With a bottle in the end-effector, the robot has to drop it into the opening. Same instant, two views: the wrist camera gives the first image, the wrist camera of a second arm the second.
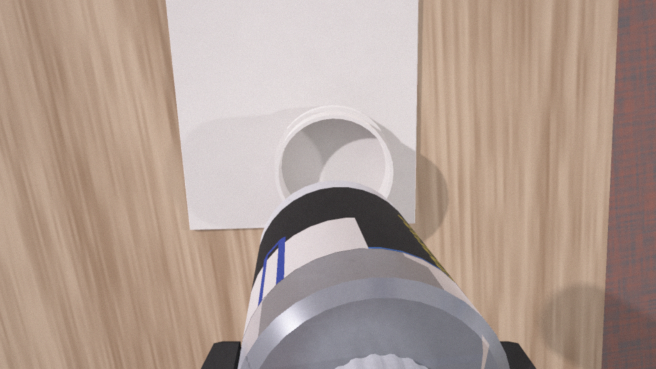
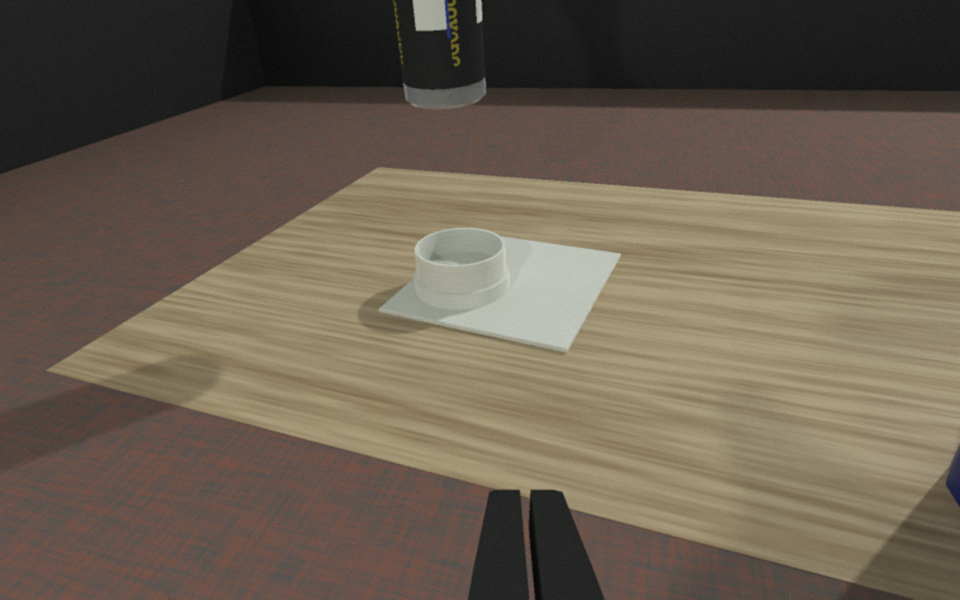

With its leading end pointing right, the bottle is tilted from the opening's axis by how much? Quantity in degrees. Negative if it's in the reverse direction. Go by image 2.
+1

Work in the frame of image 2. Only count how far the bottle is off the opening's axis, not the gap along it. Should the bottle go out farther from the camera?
No

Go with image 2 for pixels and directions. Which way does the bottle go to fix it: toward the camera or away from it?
Toward the camera, 2.7 mm.

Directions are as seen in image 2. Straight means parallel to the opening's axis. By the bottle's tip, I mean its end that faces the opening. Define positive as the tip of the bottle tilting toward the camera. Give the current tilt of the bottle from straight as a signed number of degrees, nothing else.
-4

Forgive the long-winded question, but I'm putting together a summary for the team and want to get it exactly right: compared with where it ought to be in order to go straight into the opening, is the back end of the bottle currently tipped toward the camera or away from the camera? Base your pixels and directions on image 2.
Toward
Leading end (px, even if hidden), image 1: [334, 251]
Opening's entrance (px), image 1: [334, 174]
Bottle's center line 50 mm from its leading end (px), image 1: [361, 356]
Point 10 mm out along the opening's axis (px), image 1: [334, 179]
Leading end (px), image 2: [446, 98]
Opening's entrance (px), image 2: [459, 245]
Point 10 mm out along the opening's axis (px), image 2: [458, 229]
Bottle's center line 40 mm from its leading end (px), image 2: [438, 12]
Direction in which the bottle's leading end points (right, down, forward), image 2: [0.06, 0.83, 0.56]
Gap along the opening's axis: 81.2 mm
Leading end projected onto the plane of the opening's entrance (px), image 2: [456, 244]
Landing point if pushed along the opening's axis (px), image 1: [331, 181]

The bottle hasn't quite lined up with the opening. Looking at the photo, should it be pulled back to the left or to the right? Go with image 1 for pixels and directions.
It should be pulled back to the right.

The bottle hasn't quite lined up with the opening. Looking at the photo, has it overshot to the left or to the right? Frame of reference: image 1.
It has overshot to the left.
